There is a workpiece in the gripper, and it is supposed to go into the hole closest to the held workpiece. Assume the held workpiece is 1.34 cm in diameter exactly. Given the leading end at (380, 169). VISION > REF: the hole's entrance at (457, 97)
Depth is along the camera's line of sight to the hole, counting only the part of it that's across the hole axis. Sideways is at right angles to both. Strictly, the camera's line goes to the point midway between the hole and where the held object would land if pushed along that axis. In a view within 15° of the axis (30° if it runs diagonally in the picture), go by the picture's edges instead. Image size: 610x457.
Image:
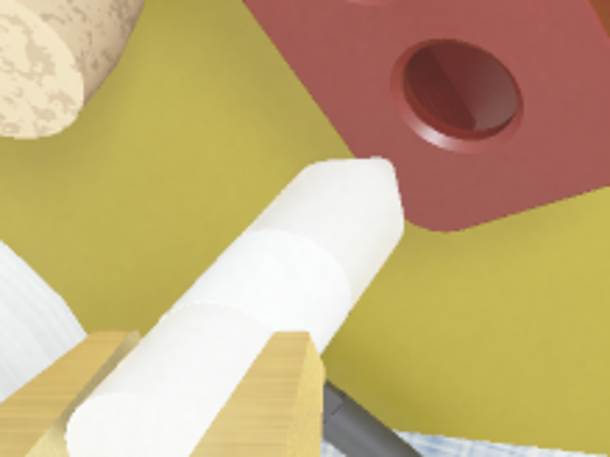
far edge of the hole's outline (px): (436, 137)
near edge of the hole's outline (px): (479, 55)
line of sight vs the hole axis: 35°
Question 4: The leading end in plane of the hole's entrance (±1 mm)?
no
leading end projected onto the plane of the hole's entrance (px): (417, 100)
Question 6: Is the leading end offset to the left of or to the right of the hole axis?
left
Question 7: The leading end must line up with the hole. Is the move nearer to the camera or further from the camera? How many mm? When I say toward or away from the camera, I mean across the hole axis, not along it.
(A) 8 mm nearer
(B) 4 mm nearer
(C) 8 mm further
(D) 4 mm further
B
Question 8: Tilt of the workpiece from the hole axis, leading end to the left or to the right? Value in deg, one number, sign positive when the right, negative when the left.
5
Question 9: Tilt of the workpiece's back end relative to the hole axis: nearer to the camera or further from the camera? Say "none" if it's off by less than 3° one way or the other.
nearer
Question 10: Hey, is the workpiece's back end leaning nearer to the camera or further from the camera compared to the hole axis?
nearer
